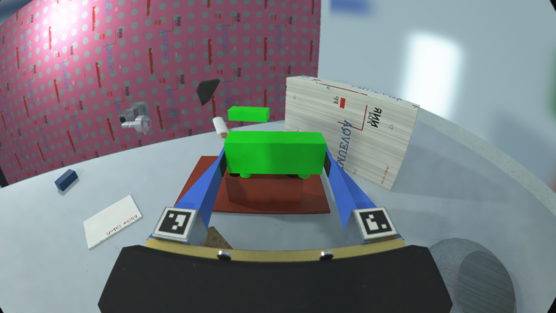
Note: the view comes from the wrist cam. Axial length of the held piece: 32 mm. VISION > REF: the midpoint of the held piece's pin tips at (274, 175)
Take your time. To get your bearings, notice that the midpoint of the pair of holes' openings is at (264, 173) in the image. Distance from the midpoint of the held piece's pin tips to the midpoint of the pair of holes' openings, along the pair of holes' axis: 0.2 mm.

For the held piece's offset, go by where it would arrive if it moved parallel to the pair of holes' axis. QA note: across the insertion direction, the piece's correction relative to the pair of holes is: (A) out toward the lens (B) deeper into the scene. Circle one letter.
B

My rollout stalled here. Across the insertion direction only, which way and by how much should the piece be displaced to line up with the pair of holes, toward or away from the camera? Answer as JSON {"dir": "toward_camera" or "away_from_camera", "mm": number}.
{"dir": "away_from_camera", "mm": 3.1}

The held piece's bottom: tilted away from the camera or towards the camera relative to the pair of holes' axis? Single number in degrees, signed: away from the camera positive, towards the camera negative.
0

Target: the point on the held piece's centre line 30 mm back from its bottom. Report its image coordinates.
(275, 138)

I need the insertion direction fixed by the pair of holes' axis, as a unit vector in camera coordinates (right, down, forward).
[-0.02, 0.86, 0.51]

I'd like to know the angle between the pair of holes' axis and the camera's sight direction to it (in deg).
54°

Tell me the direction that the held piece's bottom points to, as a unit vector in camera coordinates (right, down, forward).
[-0.02, 0.86, 0.51]

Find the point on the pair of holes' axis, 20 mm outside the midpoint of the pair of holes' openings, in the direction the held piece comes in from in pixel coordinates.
(263, 149)

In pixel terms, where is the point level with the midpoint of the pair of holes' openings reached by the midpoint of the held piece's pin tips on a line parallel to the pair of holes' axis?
(274, 175)

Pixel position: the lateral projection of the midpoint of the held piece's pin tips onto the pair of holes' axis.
(264, 172)

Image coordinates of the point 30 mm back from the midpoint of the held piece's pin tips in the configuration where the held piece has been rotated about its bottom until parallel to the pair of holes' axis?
(275, 138)
